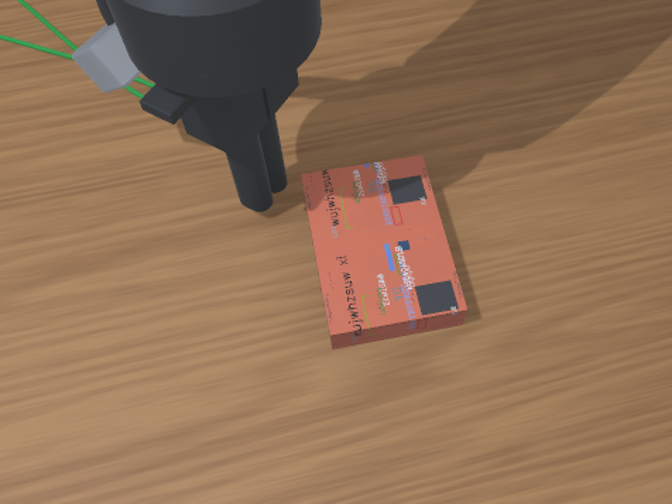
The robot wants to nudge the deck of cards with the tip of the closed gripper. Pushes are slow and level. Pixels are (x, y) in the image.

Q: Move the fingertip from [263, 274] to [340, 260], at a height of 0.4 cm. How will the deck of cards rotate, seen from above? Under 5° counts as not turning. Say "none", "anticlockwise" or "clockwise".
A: none
